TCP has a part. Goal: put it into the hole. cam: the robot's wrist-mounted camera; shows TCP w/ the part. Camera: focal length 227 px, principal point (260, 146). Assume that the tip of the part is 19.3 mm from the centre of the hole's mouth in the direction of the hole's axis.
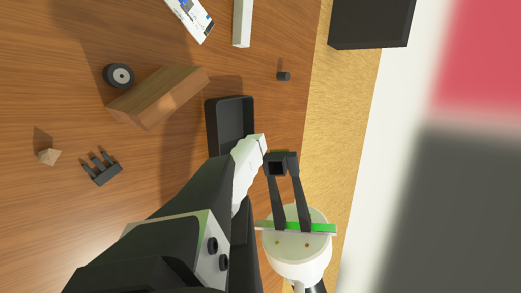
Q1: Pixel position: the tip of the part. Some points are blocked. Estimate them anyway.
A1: (257, 141)

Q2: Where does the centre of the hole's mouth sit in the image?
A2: (275, 168)

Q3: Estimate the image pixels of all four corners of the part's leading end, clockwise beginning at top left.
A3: (248, 135), (263, 133), (266, 147), (252, 149)

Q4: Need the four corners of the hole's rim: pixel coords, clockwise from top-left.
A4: (267, 161), (281, 161), (283, 174), (269, 174)

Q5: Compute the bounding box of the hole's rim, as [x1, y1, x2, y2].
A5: [267, 161, 283, 174]

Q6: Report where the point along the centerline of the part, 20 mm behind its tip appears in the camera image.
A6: (249, 153)

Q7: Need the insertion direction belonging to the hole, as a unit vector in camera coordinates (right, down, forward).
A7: [0.28, -0.35, 0.89]

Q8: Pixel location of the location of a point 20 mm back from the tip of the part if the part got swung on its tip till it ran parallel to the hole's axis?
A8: (249, 151)

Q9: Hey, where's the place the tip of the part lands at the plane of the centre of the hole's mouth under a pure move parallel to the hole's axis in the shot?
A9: (264, 133)

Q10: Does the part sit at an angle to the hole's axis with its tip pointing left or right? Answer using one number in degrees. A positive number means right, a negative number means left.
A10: -0.6

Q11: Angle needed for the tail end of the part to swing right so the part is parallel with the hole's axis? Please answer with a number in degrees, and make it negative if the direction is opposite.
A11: -0.6

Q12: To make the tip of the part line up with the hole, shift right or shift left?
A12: right

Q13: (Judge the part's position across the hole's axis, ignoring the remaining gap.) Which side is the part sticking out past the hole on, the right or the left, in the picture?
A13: left

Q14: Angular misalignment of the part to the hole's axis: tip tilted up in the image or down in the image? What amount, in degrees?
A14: 5.4 degrees up

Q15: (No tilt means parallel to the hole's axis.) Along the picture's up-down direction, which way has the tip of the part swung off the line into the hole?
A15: Upward

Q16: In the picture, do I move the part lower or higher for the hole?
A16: Move it lower in the picture.

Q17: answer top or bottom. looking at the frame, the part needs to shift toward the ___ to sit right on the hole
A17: bottom
